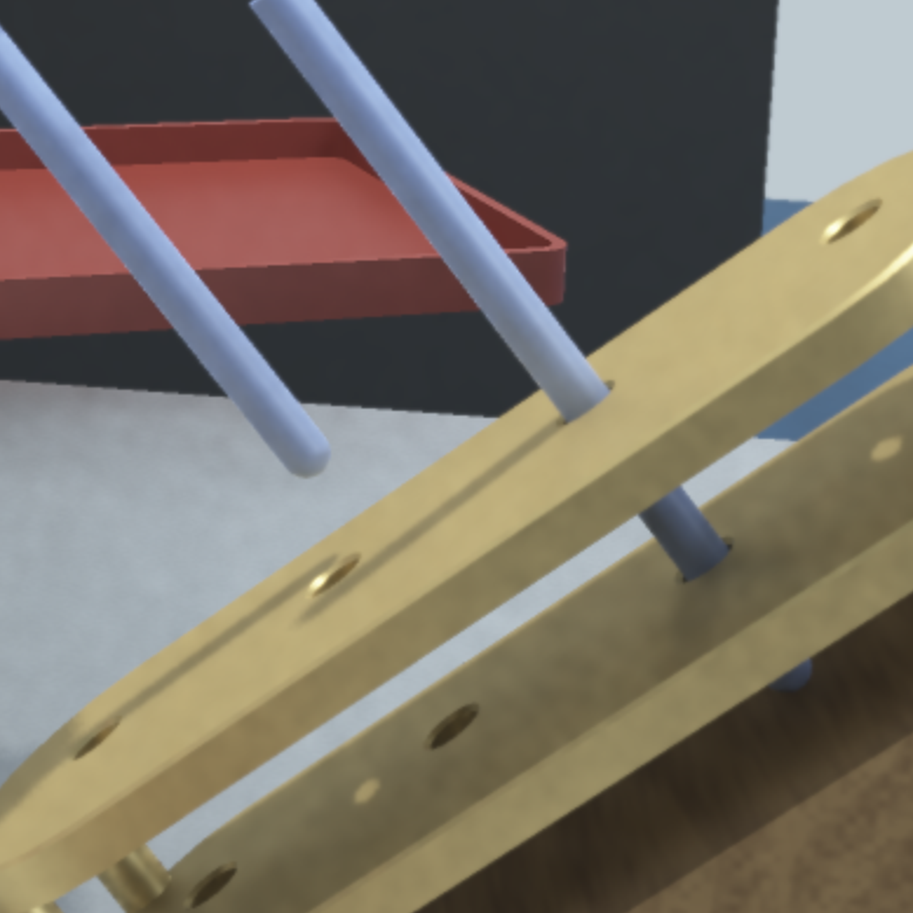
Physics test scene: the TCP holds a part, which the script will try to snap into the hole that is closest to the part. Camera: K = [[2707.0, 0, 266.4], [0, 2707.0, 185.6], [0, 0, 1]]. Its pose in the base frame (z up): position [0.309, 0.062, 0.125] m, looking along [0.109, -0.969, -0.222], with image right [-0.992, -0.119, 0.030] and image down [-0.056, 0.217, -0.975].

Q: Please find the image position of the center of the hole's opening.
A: x=333, y=575
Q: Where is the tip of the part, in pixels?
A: x=321, y=472
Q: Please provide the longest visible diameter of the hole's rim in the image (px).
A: 60 px
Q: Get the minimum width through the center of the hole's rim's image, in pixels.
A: 14 px
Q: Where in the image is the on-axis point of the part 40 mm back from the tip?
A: x=15, y=86
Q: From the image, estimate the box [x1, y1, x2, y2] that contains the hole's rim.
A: [309, 555, 357, 594]
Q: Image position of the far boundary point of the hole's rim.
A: x=329, y=569
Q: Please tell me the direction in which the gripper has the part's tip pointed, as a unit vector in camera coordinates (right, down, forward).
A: [0.62, 0.78, 0.04]
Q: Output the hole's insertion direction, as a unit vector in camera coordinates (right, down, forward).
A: [0.60, 0.79, 0.10]
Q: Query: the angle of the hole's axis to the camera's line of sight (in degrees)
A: 77 degrees
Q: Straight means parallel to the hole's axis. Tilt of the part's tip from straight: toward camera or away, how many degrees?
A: Toward, 4°
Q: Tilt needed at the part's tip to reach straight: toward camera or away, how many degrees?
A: Away, 4°
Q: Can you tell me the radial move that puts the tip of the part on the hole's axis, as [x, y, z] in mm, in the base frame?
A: [2.3, 5.2, -1.9]
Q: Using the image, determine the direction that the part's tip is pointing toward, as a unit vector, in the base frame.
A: [-0.65, 0.06, -0.75]
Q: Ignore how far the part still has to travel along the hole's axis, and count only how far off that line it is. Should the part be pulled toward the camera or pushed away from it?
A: pulled
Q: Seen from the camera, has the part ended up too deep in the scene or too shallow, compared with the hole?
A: Too deep
